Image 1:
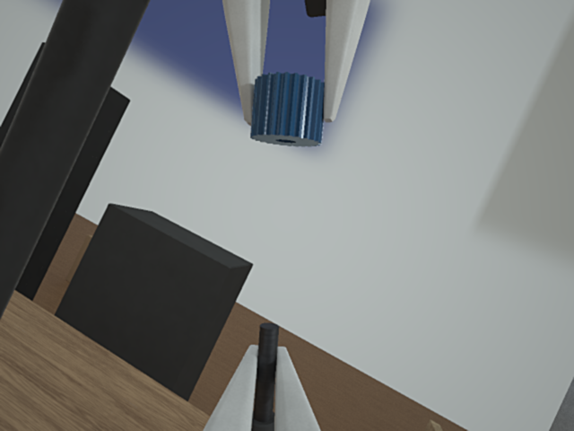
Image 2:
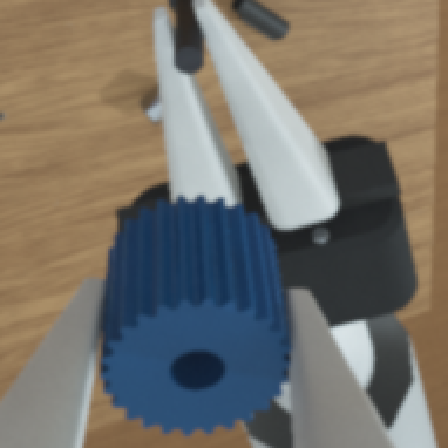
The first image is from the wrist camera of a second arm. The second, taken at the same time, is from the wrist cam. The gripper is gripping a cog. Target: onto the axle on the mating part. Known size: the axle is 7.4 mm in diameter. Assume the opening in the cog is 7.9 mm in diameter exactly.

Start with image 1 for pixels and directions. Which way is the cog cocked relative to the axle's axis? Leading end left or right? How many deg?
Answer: left, 1.0°

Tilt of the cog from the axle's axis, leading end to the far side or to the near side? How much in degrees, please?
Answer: far side, 4.3°

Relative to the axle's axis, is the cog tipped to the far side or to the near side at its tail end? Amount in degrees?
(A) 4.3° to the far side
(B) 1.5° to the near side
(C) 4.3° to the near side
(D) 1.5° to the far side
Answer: C

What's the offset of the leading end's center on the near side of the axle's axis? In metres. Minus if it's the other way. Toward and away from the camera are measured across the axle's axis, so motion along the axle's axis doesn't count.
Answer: -0.0009

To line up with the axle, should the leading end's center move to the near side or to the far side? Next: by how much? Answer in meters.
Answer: near side, 0.0009 m
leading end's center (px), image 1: [285, 141]
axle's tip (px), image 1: [269, 325]
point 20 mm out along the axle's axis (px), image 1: [273, 272]
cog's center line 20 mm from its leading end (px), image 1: [290, 87]
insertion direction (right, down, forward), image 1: [-0.07, 1.00, -0.01]
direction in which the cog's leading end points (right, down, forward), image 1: [-0.09, 0.99, 0.07]
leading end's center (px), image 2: [192, 260]
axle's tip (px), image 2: [188, 60]
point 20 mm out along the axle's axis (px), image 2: [188, 105]
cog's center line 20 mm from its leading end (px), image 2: [197, 364]
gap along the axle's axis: 0.0701 m
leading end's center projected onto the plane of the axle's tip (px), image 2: [192, 56]
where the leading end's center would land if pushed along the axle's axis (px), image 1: [272, 325]

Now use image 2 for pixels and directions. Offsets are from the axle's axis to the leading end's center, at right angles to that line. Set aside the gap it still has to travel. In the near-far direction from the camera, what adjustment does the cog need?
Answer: Move it farther from the camera.

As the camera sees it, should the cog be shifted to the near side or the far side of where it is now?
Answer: the far side

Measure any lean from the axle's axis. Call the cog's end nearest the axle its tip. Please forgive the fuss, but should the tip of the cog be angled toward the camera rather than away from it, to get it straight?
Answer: No

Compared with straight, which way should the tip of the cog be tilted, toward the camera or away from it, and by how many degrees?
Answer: Away from the camera, 3.8°
